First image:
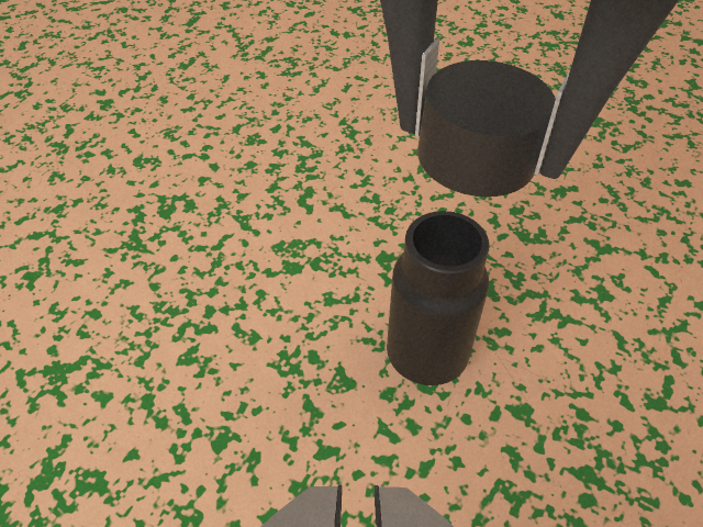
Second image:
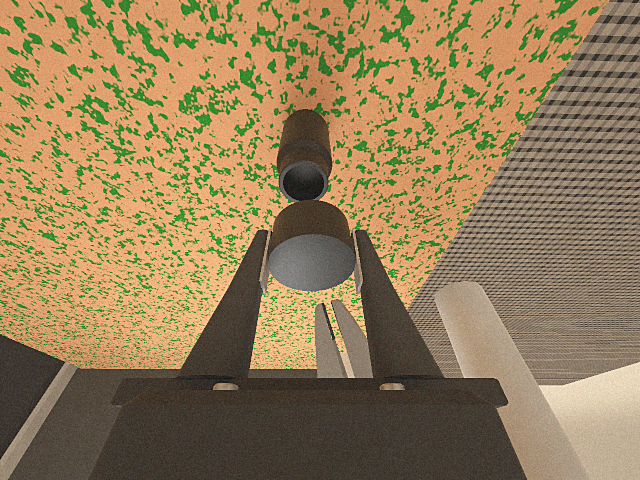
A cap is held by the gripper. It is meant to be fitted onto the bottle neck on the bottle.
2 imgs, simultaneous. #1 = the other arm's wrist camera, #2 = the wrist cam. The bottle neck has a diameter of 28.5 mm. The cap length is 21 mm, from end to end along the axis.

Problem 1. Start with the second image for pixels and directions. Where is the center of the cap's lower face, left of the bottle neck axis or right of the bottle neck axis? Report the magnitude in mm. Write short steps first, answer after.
Leading end at [310, 231], bottle neck at [303, 184]
Gap along the axis ≈ 38.4 mm
Pushed straight on, it lands at [311, 184]
Its miss has a component of 7.5 px right
Scale that way ≈ 1.77 px/mm
Offset = 7.5 / 1.77 = 4.2 mm
So: right, 4.2 mm
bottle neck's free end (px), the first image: [447, 239]
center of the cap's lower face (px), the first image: [476, 156]
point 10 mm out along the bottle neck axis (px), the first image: [450, 219]
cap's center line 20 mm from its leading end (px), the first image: [490, 98]
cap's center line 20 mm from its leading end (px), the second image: [312, 264]
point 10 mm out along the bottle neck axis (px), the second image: [303, 194]
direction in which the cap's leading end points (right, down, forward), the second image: [-0.03, -0.71, 0.70]
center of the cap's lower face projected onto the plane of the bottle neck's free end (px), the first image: [458, 244]
